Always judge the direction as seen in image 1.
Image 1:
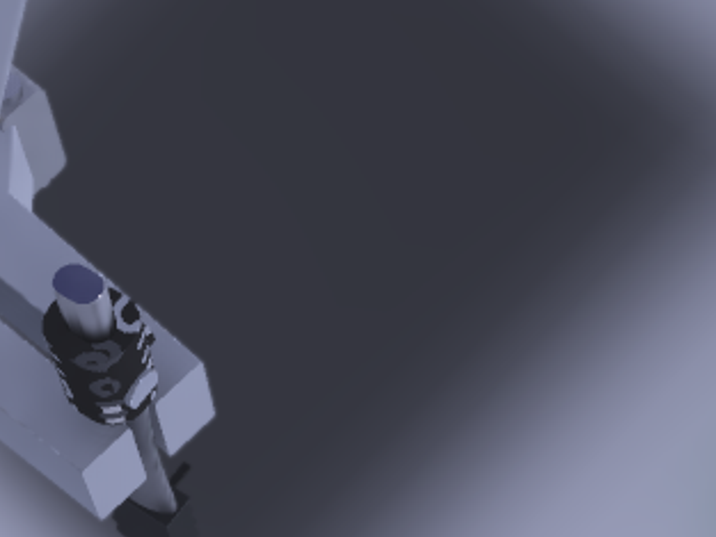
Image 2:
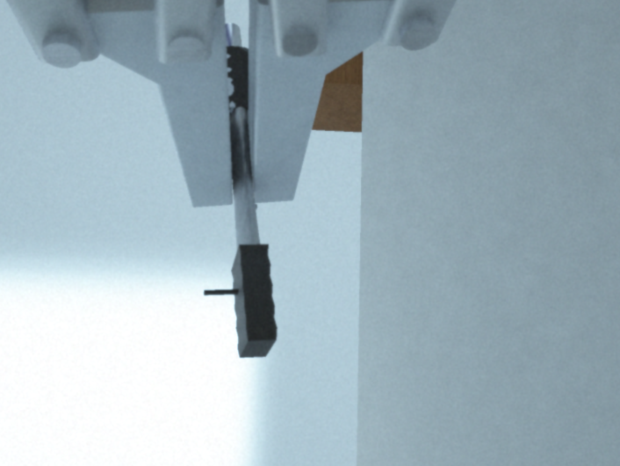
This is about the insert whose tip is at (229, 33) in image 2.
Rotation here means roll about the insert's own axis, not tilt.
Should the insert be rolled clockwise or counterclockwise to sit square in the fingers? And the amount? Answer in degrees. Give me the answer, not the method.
clockwise, 8 deg
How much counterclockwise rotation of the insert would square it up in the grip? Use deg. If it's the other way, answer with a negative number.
-8
